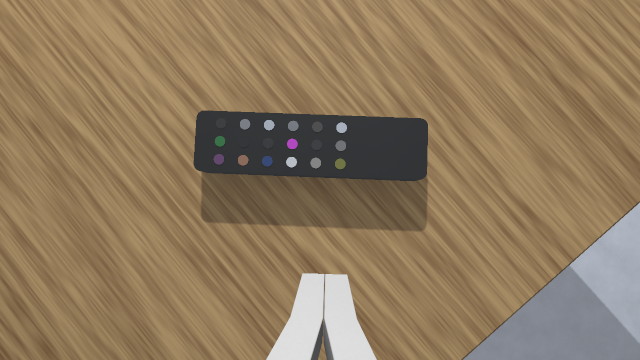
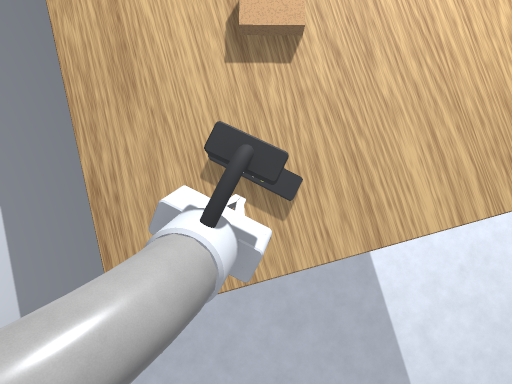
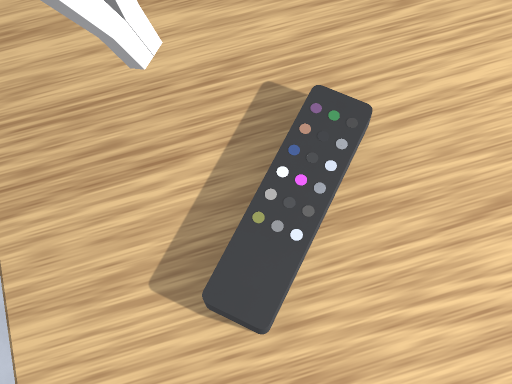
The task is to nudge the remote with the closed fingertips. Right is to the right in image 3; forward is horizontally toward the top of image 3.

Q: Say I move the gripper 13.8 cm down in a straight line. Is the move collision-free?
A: No
